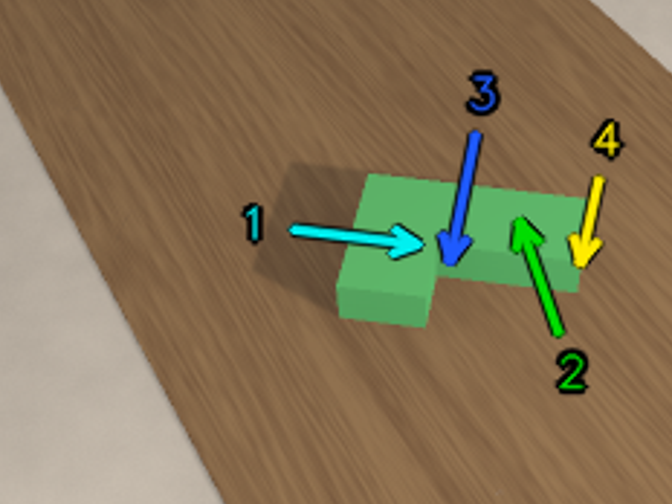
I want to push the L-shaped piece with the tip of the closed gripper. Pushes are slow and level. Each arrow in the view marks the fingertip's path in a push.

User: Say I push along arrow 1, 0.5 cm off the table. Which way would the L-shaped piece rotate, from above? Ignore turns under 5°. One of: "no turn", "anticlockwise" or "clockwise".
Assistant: no turn
